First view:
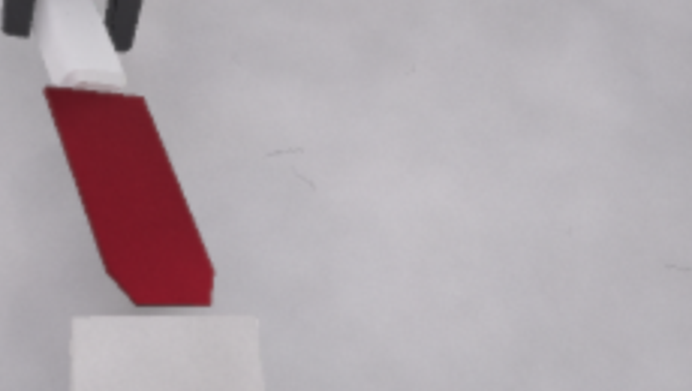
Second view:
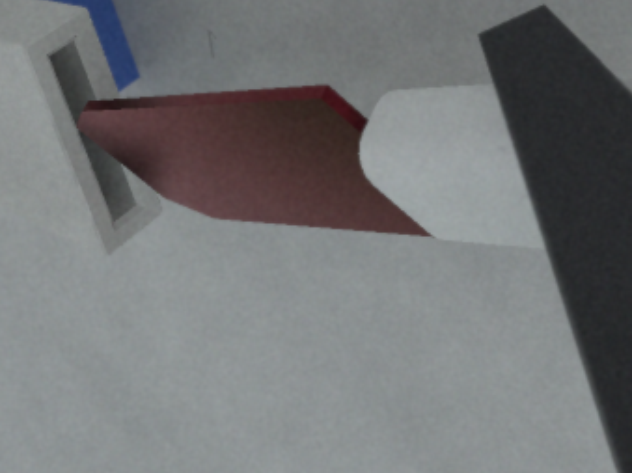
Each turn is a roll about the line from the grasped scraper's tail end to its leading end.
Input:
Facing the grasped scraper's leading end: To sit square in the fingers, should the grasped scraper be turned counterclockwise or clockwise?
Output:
Counterclockwise

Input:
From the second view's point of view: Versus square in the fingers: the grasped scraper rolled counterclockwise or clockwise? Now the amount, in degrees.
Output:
Counterclockwise, 10°

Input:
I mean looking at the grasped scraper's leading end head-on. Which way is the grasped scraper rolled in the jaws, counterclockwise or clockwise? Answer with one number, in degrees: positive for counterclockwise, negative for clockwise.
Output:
-10
